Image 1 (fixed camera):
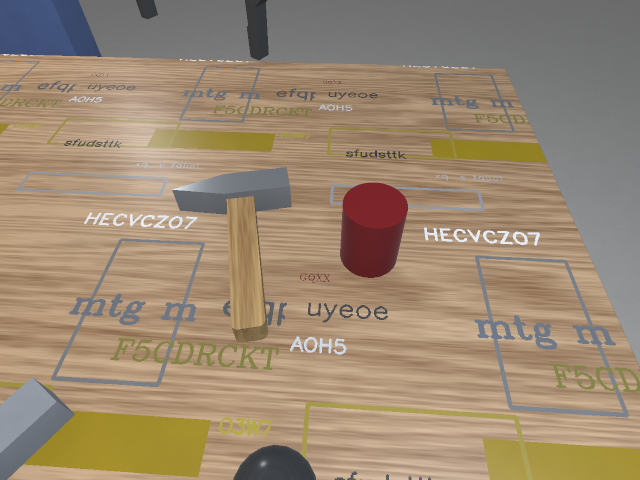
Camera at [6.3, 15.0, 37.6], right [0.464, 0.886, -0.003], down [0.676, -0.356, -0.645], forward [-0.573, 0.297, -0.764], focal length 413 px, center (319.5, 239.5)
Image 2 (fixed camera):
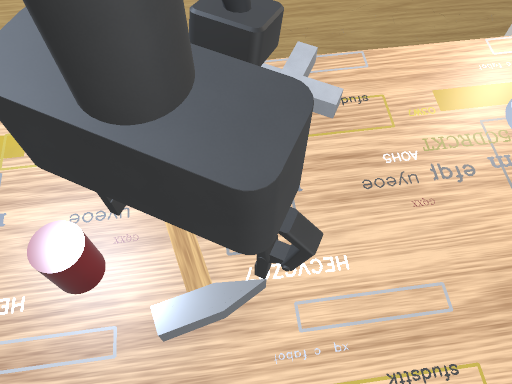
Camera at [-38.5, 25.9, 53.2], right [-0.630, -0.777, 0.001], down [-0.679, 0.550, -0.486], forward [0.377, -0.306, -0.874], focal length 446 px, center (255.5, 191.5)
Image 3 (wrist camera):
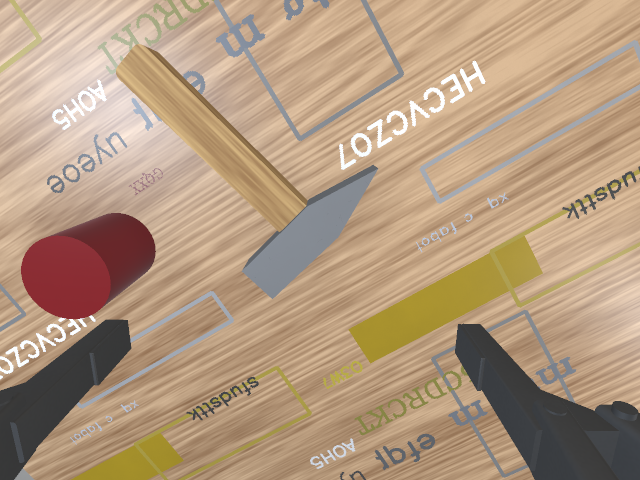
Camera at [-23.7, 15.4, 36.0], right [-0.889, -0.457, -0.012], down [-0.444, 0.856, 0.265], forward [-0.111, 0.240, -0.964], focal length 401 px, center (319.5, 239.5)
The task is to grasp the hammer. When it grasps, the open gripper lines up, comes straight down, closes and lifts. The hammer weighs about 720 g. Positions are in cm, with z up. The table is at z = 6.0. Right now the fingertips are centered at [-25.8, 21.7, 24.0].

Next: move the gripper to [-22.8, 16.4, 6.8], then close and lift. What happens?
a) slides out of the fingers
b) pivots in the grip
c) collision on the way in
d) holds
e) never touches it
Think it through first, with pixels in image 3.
Open fingertips: [229, 136] and [382, 137]
Their height above the table: 0.8 cm
Way in: a finger hits the hammer at [223, 129].
Answer: c

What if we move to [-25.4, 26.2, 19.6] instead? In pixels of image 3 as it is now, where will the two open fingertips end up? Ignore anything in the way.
[132, 361] and [366, 365]

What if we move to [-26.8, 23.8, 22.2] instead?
[155, 364] and [433, 368]

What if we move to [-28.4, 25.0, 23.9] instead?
[168, 433] and [468, 438]

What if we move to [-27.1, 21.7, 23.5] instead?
[173, 343] and [484, 347]

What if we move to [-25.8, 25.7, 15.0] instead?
[180, 312] and [368, 314]

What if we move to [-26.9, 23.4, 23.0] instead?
[156, 369] and [450, 372]

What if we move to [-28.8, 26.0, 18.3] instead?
[210, 372] and [425, 375]

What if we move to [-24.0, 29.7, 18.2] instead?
[95, 389] and [306, 392]
